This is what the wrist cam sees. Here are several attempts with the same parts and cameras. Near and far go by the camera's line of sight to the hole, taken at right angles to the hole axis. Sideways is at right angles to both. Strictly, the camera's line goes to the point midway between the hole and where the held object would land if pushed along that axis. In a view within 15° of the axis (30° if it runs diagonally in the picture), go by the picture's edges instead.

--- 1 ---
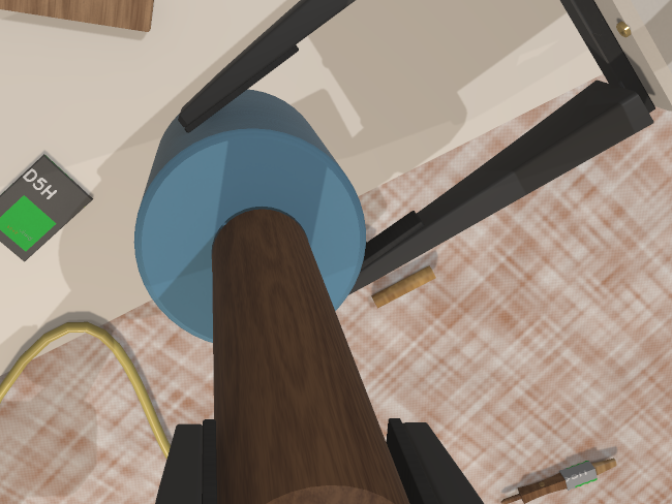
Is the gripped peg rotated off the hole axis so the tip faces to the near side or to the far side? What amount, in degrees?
0°
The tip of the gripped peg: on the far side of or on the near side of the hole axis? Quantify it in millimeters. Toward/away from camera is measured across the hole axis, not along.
0.0 mm
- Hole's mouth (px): (260, 253)
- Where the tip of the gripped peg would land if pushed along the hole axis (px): (260, 253)

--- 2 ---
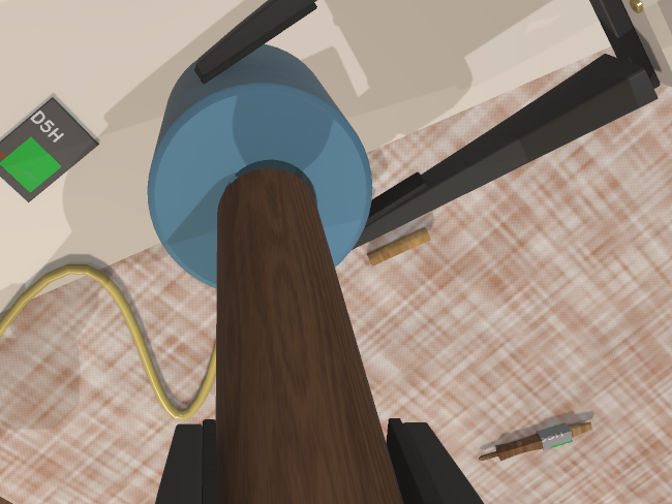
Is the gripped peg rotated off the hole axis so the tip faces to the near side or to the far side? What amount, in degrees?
Near side, 4°
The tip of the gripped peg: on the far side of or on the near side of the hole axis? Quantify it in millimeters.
Near side, 2.3 mm
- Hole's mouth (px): (269, 205)
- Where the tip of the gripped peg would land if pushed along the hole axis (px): (264, 199)

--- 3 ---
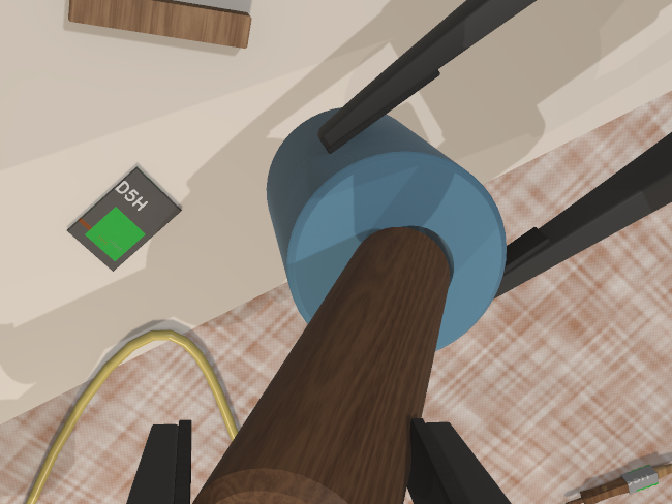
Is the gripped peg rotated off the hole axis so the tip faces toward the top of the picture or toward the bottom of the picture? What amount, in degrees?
Down, 3°
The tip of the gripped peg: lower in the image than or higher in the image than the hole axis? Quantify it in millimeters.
Higher, 3.4 mm
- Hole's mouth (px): (407, 271)
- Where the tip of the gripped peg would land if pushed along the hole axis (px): (392, 261)

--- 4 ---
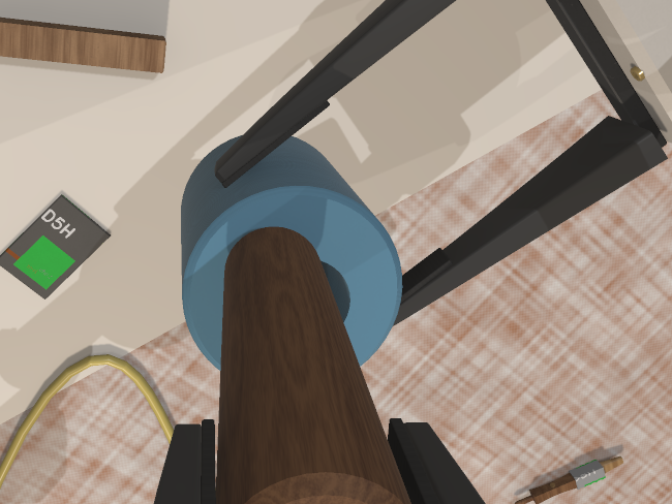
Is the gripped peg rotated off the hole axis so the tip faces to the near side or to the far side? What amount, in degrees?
Far side, 4°
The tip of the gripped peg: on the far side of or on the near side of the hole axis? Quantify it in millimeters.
Near side, 14.8 mm
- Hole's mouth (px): (303, 303)
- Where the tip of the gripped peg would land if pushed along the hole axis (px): (271, 267)

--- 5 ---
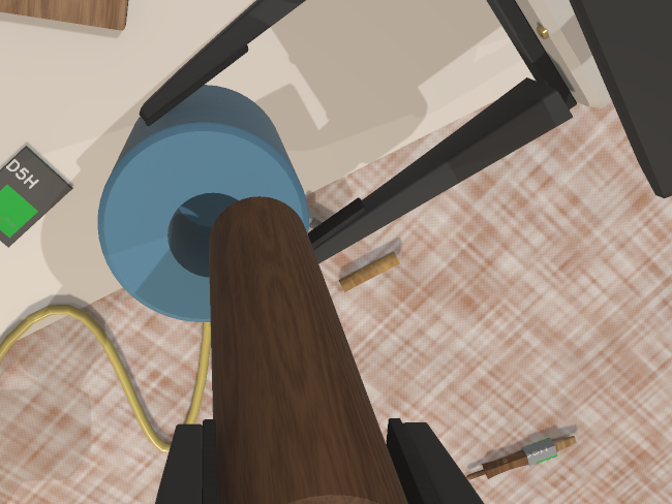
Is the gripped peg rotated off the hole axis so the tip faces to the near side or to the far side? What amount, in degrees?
Near side, 2°
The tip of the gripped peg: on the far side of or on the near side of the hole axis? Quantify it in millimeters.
Near side, 5.5 mm
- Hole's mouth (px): (212, 235)
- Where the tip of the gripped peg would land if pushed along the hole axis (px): (252, 215)

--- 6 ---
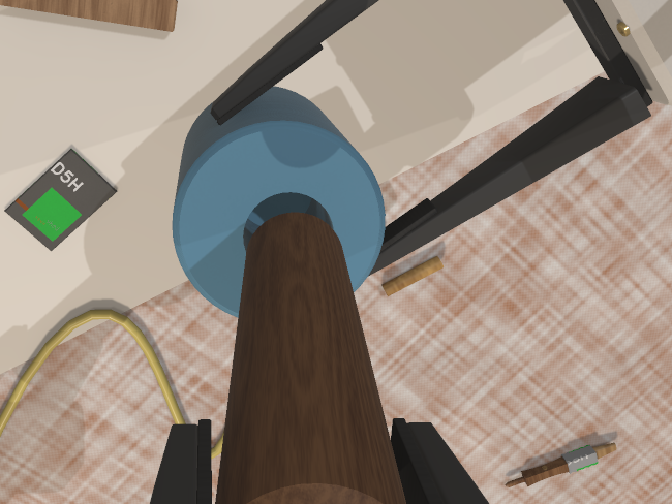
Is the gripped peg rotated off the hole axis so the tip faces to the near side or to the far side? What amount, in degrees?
Far side, 2°
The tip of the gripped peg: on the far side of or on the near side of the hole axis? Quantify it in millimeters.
0.0 mm
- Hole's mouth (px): (288, 236)
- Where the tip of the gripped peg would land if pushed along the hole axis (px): (288, 236)

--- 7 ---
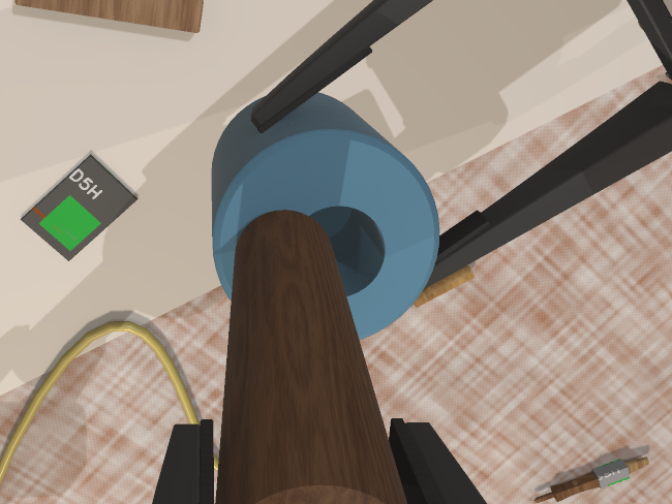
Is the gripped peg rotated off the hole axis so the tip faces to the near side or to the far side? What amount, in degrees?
Far side, 1°
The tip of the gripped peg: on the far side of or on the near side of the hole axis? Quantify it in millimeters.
Near side, 5.8 mm
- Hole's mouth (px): (336, 252)
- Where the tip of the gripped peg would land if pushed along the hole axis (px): (283, 253)

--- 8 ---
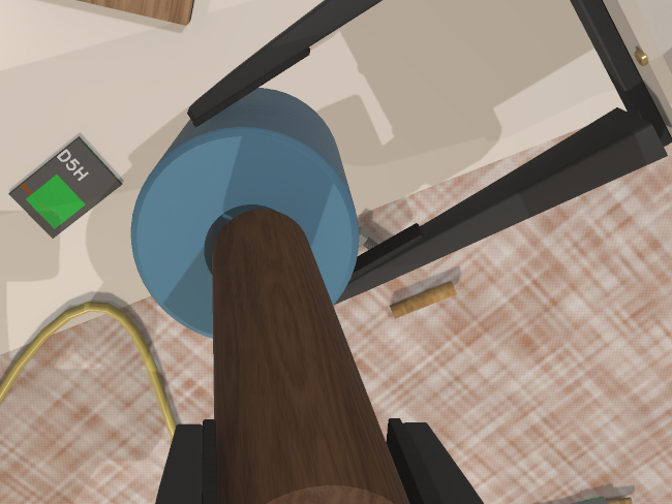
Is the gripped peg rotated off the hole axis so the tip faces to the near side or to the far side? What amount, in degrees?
Far side, 1°
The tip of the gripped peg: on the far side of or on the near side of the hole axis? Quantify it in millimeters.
Near side, 0.7 mm
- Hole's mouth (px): (252, 251)
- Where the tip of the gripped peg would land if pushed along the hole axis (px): (261, 250)
